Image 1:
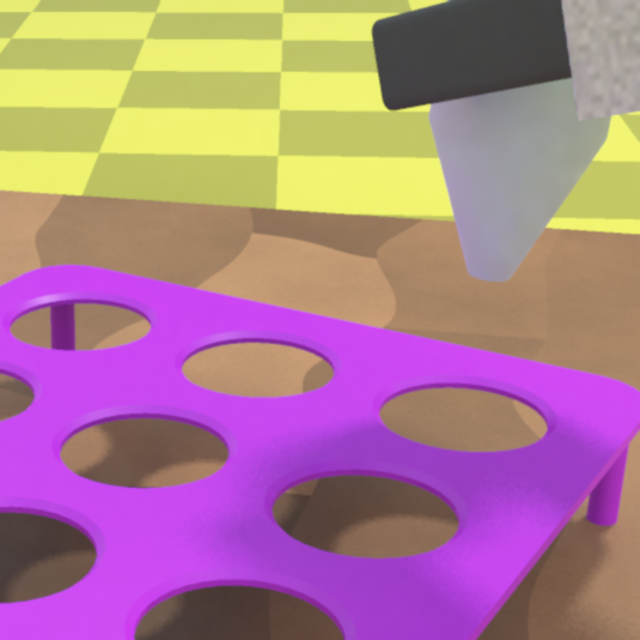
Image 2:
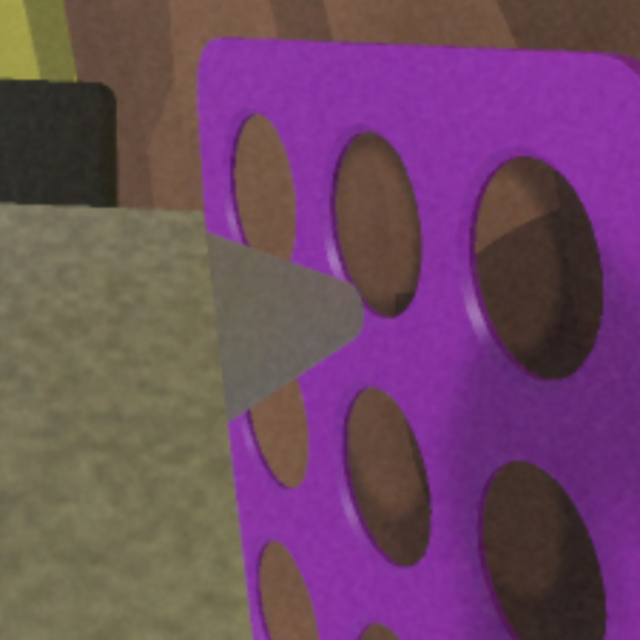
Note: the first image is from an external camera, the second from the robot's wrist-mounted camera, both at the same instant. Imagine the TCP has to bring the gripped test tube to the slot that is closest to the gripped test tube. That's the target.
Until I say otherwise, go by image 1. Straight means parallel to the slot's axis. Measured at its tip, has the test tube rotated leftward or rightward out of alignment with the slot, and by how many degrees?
Leftward, 4.2°
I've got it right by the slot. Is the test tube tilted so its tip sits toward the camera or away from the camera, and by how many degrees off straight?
Tip toward the camera, 1.9°
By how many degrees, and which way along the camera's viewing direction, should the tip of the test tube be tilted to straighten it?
1.9° away from the camera
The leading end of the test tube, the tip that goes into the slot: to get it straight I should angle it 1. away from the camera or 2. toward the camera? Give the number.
1
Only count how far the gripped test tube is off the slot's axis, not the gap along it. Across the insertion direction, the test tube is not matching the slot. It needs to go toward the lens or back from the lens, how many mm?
Back from the lens, 1 mm.
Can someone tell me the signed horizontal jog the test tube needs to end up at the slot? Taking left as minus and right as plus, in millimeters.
-2 mm
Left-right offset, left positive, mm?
-2 mm
